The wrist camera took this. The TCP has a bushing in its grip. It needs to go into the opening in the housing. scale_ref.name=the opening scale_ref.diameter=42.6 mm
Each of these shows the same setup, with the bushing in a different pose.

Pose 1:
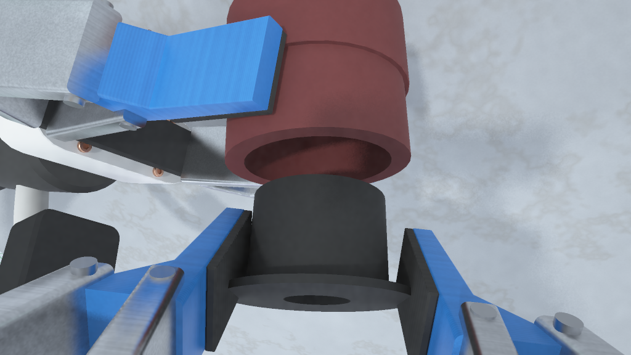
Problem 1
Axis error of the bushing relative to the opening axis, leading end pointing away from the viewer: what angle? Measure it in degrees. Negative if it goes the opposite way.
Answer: 7
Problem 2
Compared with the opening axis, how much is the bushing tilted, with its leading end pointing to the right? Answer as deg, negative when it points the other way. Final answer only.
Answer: 3

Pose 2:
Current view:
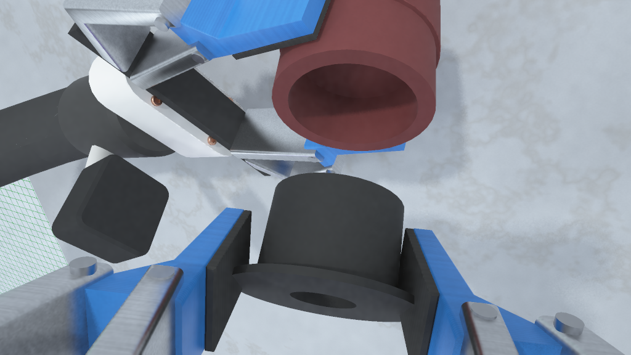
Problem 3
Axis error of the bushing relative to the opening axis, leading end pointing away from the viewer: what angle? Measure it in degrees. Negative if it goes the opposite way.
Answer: 0
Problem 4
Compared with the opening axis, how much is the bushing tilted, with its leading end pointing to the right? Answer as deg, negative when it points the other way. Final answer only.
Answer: 2
